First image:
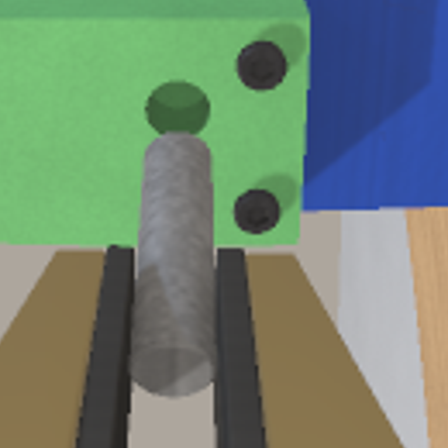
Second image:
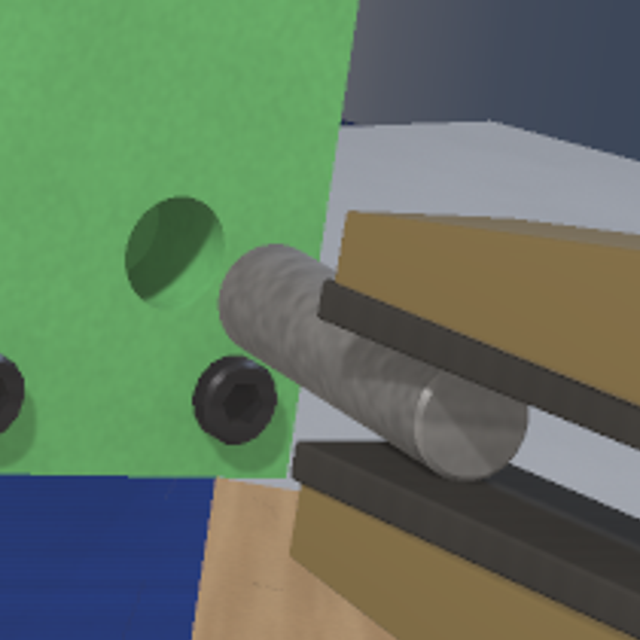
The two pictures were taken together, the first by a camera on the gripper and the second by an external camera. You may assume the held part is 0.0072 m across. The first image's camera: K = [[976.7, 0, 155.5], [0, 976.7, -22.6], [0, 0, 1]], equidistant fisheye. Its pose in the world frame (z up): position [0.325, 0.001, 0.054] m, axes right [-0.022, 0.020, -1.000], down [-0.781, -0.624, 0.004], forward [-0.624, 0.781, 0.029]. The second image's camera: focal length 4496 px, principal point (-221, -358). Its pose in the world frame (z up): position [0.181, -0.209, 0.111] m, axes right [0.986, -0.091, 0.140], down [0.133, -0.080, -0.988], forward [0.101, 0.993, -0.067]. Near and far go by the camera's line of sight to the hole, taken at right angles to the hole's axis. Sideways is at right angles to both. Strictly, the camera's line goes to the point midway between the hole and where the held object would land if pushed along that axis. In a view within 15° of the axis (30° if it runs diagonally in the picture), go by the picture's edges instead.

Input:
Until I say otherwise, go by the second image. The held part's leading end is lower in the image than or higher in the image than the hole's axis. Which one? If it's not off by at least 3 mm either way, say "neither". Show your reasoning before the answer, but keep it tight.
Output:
Tip at (268, 298), hole at (175, 253)
Gap along the axis ≈ 11.6 mm
Pushed straight in, it lands at (175, 254)
Its miss has a component of 1.0 px down in the image
Scale that way ≈ 15.23 px/mm
Offset = 1.0 / 15.23 = 0.1 mm
Final answer: neither
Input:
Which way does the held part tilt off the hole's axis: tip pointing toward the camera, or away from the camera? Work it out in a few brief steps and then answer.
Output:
Tip at (268, 298)
20 mm back along its center line: (402, 378)
If it were straight, that would be at (447, 383)
The difference has a component of 40.6 px toward the camera
At about 13.56 px/mm, that's 40.6 / 13.56 = 3.0 mm
Its tail end leans asin(3.0 / 20) = 9° that way, so its tip points away from the camera
Final answer: away
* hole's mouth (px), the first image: (178, 110)
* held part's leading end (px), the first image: (177, 157)
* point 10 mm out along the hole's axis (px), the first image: (177, 150)
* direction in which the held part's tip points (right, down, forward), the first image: [0.03, -0.45, 0.89]
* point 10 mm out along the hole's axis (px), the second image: (255, 291)
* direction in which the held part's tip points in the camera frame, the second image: [-0.29, -0.10, 0.95]
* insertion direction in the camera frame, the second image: [-0.43, -0.12, 0.89]
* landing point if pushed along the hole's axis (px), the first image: (178, 110)
